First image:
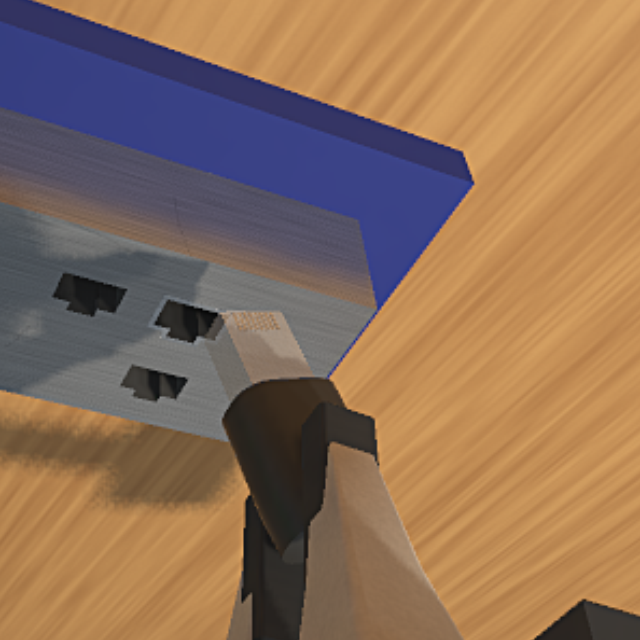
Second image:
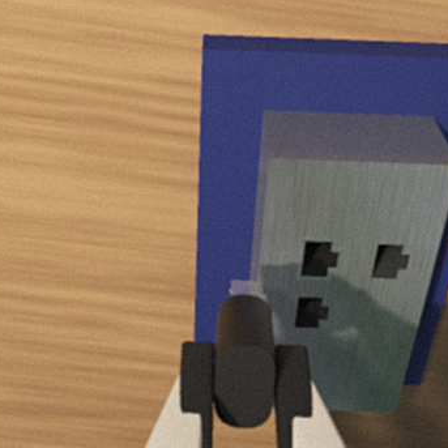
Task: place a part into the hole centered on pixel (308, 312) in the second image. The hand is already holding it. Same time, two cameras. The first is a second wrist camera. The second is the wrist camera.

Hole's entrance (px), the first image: (89, 293)
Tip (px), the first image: (242, 324)
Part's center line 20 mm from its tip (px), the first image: (291, 429)
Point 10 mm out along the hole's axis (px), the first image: (85, 336)
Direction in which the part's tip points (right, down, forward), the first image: [-0.37, -0.64, 0.67]
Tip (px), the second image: (243, 302)
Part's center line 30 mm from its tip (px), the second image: (244, 368)
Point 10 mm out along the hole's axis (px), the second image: (312, 340)
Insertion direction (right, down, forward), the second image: [0.02, -0.50, 0.86]
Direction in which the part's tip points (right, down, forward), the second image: [0.04, -0.19, 0.98]
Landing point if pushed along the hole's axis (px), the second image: (242, 254)
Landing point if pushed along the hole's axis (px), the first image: (237, 248)
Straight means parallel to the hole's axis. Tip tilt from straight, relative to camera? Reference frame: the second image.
19° away from the camera.
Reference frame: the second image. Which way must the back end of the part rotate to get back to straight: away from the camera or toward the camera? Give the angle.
Away from the camera, 19°
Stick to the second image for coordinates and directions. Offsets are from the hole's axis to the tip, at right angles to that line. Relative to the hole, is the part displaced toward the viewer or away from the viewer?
Toward the viewer
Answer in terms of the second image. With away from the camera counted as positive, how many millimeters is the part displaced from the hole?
-23.0 mm
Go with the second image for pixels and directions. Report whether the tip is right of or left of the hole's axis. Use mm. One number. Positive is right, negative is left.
-16.6
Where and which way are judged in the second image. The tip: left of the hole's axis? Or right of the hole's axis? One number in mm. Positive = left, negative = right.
16.6
